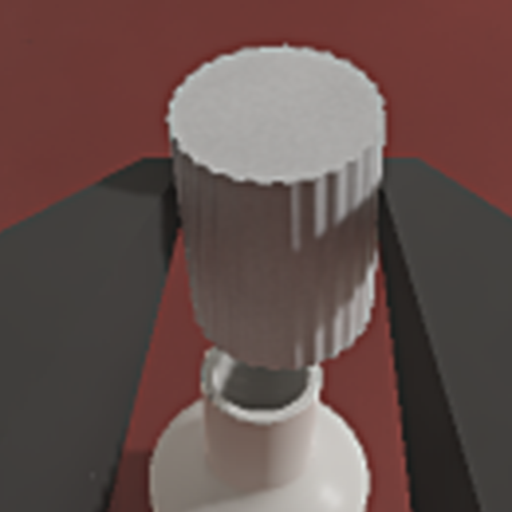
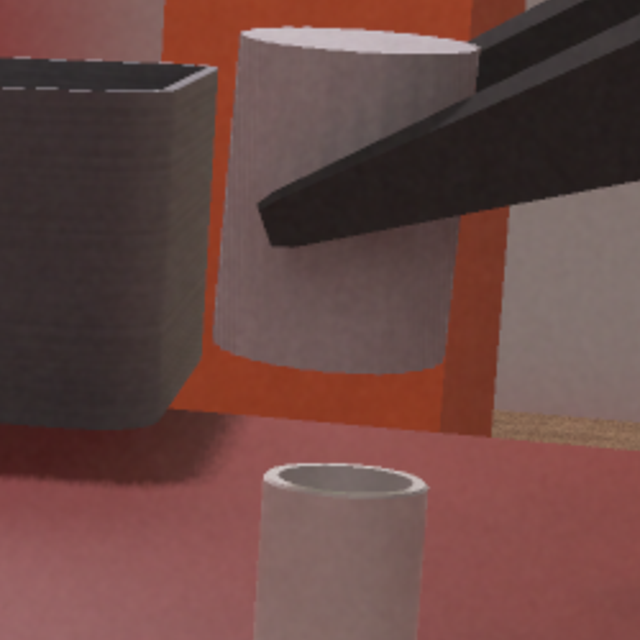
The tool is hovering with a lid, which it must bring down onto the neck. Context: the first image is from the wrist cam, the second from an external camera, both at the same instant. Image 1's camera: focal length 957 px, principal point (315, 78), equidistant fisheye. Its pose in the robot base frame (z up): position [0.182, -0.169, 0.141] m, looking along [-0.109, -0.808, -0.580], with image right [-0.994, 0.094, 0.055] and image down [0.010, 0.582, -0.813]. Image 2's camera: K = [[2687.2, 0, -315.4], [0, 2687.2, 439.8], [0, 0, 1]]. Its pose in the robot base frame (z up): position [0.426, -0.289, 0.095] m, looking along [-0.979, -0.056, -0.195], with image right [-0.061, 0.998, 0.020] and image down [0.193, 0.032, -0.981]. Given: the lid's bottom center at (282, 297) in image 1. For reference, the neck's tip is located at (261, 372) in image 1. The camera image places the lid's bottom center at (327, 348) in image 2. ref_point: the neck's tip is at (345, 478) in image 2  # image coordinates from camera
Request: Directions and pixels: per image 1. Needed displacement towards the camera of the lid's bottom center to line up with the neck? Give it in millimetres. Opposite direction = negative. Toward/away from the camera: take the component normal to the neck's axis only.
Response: 2.3
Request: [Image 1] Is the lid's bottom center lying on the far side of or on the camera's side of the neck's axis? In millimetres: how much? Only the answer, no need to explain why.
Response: Far side, 2.3 mm
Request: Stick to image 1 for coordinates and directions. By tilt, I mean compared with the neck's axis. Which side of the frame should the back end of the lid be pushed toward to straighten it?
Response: Right
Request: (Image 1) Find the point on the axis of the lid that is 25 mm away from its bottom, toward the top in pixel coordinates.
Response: (276, 137)
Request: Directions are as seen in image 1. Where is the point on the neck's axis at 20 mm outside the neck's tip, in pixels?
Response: (263, 264)
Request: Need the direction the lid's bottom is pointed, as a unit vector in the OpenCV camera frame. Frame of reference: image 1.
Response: [0.00, 0.80, 0.60]
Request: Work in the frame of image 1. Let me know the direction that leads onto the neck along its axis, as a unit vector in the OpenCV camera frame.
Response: [-0.06, 0.81, 0.58]
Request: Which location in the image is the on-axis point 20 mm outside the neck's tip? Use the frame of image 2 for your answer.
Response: (360, 266)
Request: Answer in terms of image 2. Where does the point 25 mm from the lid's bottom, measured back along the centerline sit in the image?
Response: (354, 81)
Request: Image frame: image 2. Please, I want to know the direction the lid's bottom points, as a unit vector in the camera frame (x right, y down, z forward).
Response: [-0.04, 0.97, 0.25]
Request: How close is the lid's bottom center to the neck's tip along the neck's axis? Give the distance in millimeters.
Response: 11.9 mm
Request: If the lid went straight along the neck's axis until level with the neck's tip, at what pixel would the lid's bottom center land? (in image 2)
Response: (318, 472)
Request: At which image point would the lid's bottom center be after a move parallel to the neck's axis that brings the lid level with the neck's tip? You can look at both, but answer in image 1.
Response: (279, 358)
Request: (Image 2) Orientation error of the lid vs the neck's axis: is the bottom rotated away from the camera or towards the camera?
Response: Away
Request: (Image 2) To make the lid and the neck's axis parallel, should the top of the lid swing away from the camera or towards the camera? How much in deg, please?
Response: Away, 3°
